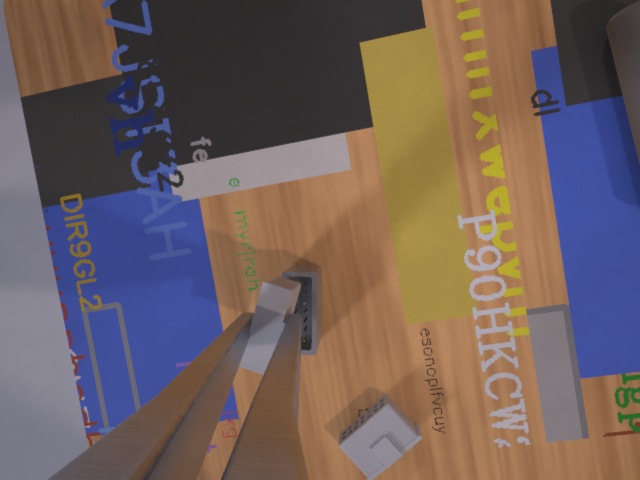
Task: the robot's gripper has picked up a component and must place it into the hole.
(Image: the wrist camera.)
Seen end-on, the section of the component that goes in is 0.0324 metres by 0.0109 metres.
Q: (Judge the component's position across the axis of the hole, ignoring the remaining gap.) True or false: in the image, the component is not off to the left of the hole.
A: False
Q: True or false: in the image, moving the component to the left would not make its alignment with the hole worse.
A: False
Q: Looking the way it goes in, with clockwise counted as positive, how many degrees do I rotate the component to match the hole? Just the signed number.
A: -15
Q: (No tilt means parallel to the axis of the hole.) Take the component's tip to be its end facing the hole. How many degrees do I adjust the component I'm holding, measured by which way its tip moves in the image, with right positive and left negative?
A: -2°
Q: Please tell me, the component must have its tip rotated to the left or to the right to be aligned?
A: To the left.
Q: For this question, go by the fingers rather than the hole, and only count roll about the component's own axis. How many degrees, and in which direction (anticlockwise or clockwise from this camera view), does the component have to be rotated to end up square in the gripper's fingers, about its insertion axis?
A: 15°, anticlockwise
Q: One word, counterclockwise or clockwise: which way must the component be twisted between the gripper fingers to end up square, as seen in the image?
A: counterclockwise
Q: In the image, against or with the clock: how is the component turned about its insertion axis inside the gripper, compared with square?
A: with the clock
